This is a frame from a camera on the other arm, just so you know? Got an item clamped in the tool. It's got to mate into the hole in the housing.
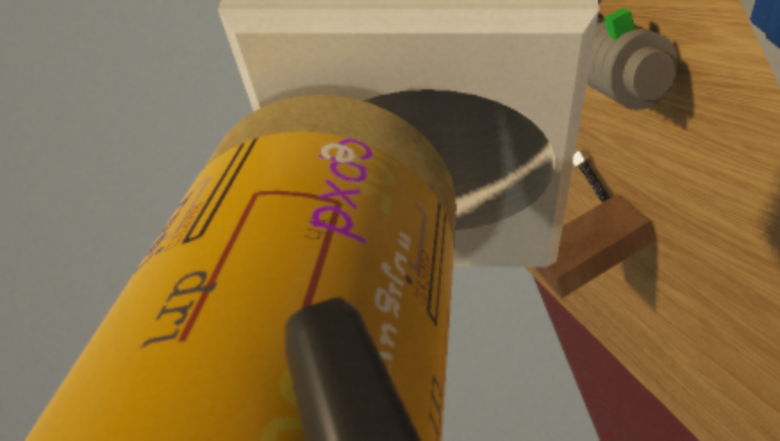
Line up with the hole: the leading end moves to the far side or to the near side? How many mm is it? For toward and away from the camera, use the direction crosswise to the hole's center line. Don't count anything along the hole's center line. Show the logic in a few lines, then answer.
Leading end at [334, 196], hole at [433, 168]
Gap along the axis ≈ 8.6 mm
Pushed straight in, it lands at [342, 151]
Its miss has a component of 9.1 px to the near side
Scale that way ≈ 3.42 px/mm
Offset = 9.1 / 3.42 = 2.7 mm
Answer: far side, 2.7 mm

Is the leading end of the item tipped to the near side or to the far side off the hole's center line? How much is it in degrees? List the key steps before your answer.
If it were straight, the item would be seen about 59° from end-on
It's seen about 39° from end-on
Its tail end leans 59 - 39 = 20° to the near side, so its leading end points to the far side
Answer: far side, 20°

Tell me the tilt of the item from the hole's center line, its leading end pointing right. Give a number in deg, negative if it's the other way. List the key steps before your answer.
Leading end at [334, 196]
30 mm back along its center line: [281, 357]
If it were straight, that would be at [298, 405]
The difference has a component of 17.5 px left
At about 8.35 px/mm, that's 17.5 / 8.35 = 2.1 mm
Its tail end leans asin(2.1 / 30) = 4° that way, so its leading end points right
Answer: 4
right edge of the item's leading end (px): [443, 210]
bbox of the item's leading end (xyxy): [224, 101, 443, 281]
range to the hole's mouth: 12.1 cm
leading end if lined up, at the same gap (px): [431, 213]
